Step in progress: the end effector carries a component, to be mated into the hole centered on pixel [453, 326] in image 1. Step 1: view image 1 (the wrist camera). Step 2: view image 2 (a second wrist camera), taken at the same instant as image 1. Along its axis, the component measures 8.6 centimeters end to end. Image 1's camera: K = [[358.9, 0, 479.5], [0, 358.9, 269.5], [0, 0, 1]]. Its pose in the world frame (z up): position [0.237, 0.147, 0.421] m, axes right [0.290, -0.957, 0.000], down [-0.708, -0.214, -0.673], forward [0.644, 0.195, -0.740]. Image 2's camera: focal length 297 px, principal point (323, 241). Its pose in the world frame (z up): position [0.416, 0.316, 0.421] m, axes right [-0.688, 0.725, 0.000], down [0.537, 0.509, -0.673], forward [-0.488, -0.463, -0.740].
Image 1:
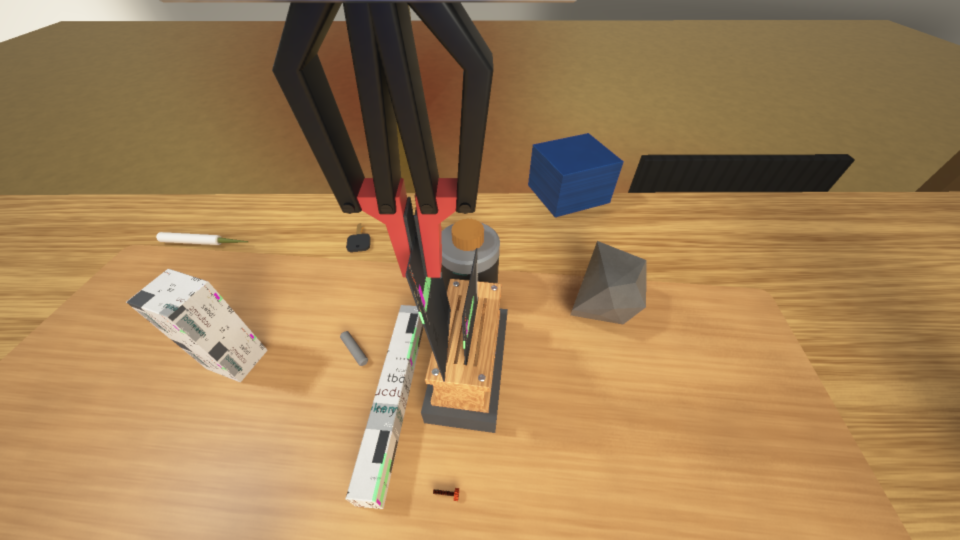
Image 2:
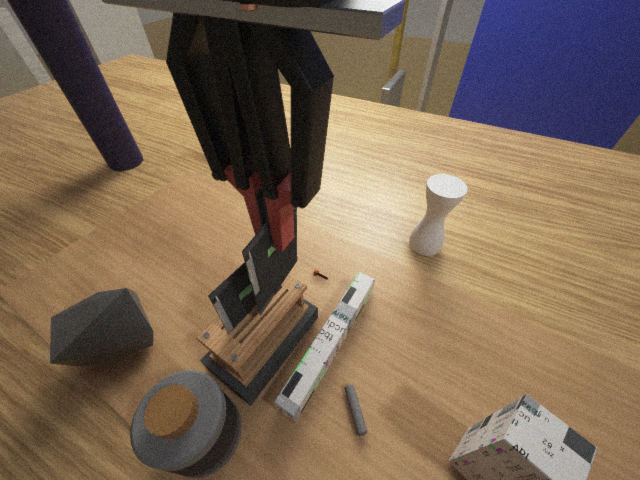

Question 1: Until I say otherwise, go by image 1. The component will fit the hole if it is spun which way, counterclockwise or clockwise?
clockwise
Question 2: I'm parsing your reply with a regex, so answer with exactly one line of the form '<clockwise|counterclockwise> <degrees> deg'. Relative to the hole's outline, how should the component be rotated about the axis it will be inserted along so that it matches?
clockwise 8 deg
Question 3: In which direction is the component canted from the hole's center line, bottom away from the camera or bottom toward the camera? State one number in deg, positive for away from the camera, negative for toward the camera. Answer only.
-5
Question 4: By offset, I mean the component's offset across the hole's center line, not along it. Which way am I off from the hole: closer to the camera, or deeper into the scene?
Closer to the camera.
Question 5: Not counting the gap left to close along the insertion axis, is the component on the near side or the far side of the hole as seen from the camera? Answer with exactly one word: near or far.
near
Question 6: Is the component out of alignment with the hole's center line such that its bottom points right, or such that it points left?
Right
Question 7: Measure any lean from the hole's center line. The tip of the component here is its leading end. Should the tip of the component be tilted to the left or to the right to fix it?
The tip should be tilted to the left.
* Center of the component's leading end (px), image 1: (447, 342)
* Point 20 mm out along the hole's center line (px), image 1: (451, 309)
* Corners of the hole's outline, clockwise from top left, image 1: (458, 295), (461, 295), (447, 362), (443, 362)
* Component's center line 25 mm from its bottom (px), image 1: (440, 317)
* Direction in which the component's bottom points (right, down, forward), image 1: [0.11, 0.72, 0.68]
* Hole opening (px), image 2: (265, 314)
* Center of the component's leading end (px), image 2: (279, 286)
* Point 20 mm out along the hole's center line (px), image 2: (261, 301)
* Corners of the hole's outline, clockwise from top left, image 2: (286, 288), (288, 290), (240, 343), (238, 342)
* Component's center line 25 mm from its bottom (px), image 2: (277, 270)
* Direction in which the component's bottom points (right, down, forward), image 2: [-0.07, 0.58, 0.81]
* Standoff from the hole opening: 13 mm
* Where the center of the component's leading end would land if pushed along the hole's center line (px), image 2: (281, 295)
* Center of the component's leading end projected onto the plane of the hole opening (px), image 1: (448, 352)
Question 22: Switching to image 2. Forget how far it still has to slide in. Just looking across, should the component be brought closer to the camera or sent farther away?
closer
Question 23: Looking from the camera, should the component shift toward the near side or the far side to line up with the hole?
Near side
